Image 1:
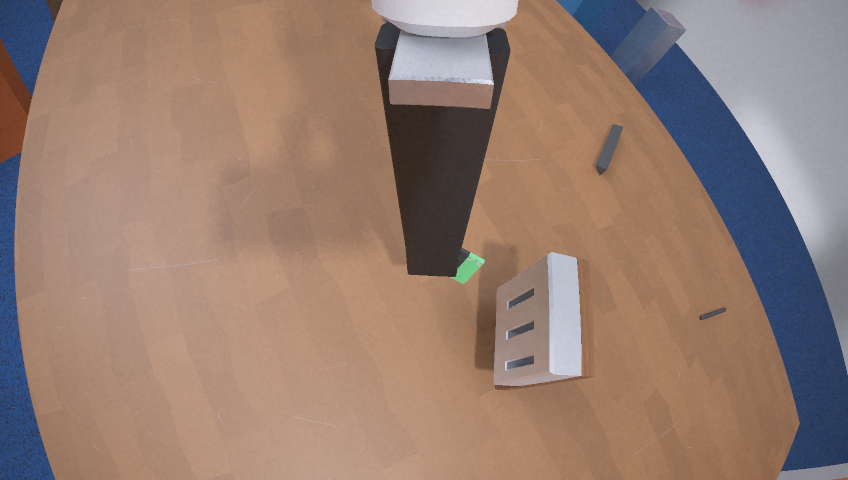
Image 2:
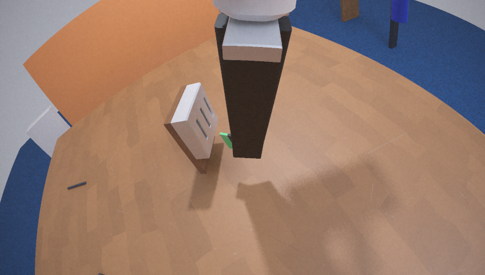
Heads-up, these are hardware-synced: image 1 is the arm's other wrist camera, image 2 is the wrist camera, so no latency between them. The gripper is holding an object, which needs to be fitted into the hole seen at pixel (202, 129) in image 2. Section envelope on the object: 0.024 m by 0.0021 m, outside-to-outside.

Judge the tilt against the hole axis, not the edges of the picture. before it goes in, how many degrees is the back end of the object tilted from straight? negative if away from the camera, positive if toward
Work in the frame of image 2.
+13°

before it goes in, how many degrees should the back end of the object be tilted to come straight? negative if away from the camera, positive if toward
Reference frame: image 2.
-13°

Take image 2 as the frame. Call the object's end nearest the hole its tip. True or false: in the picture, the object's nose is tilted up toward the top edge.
True

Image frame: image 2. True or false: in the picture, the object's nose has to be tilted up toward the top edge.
False

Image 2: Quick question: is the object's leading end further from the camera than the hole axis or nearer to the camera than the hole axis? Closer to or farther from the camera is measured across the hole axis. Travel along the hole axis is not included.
nearer

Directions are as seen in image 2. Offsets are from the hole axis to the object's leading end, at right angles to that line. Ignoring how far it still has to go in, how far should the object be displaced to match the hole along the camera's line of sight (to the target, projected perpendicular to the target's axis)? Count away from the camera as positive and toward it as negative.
+3 mm

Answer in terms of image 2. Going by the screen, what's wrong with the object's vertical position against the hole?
It's low

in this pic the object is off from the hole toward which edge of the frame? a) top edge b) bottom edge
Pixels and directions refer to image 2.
b

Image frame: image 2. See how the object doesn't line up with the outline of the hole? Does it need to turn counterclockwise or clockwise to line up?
clockwise
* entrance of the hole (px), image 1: [519, 298]
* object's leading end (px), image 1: [473, 272]
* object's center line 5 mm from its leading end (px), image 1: [465, 268]
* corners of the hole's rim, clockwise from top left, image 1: [507, 301], [533, 287], [533, 294], [507, 308]
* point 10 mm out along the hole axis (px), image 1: [501, 295]
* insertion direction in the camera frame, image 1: [0.95, 0.21, 0.22]
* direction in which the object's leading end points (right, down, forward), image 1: [0.88, 0.48, 0.05]
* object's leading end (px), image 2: [224, 140]
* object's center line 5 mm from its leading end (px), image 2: [229, 141]
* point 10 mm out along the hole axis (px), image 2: [211, 128]
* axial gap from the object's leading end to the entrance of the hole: 23 mm
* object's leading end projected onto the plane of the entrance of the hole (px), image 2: [202, 143]
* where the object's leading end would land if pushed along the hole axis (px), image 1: [513, 280]
